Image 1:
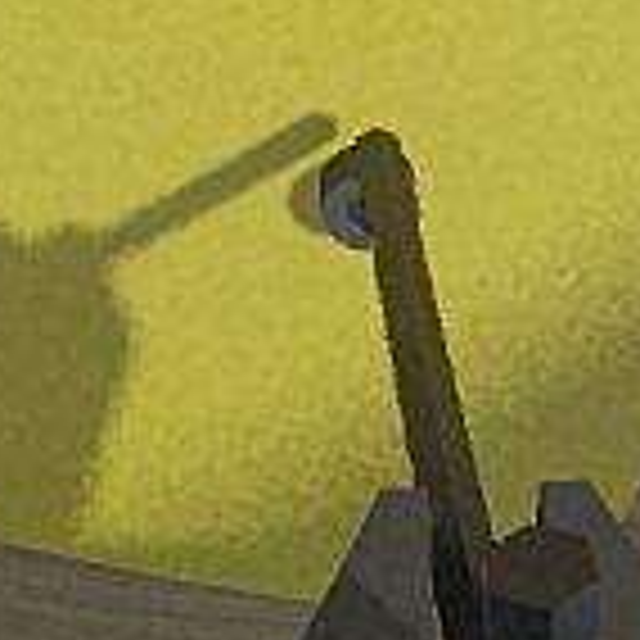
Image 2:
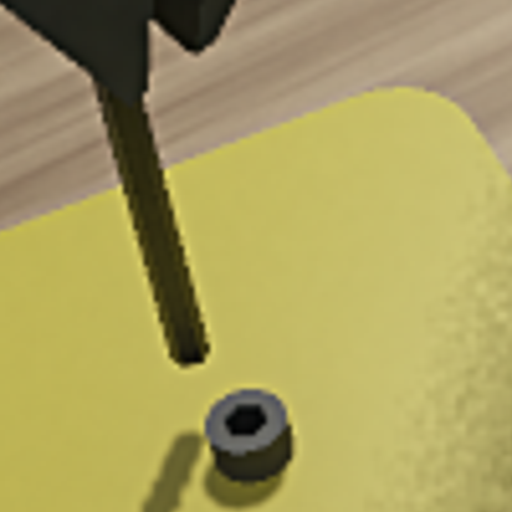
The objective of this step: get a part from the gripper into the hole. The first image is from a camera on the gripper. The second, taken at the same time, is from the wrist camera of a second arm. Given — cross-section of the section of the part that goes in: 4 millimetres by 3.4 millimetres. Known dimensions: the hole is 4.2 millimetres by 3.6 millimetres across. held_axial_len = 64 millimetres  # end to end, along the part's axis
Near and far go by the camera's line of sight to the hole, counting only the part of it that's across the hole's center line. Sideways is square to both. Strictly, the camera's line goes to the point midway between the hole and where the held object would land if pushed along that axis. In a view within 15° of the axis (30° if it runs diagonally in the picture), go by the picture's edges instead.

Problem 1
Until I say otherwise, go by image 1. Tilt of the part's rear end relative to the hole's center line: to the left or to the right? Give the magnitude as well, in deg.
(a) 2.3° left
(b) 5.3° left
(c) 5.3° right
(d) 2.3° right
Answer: d

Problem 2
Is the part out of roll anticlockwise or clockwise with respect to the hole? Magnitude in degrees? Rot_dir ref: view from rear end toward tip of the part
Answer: Unclear from this view: somewhere between 14.0° anticlockwise and 42.0° anticlockwise. I'd look again from closer, or from another side.

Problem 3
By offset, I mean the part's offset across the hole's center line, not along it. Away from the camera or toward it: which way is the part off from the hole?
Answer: toward

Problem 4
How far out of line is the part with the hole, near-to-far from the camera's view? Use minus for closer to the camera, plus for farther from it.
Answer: -8 mm

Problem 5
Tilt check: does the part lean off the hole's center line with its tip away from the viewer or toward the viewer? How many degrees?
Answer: away, 1.6°

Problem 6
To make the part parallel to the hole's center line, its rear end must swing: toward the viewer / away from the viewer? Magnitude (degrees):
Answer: away, 1.6°
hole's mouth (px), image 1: (371, 214)
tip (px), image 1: (376, 146)
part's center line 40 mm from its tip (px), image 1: (454, 523)
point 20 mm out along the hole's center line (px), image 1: (388, 378)
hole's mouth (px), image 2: (245, 420)
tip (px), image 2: (190, 355)
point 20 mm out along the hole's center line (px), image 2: (205, 282)
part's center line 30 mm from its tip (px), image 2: (128, 128)
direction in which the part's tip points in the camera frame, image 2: [0.03, 0.70, 0.71]
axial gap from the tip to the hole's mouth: 3 mm
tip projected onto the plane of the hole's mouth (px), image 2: (196, 372)
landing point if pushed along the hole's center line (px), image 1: (374, 128)
